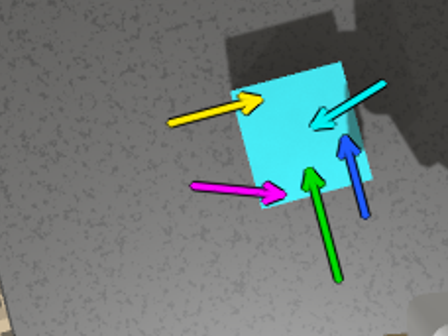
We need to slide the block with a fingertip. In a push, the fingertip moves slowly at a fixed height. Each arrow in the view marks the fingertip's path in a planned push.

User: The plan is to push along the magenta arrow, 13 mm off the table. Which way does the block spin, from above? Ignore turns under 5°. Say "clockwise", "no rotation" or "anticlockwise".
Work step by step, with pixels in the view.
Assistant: The push goes from [193, 185] to [281, 194].
In the view, it goes mostly right.
The center of mass is at [299, 134].
The push's line passes below the center of mass.
Pushing right, below the center of mass, turns it counterclockwise.
Answer: anticlockwise
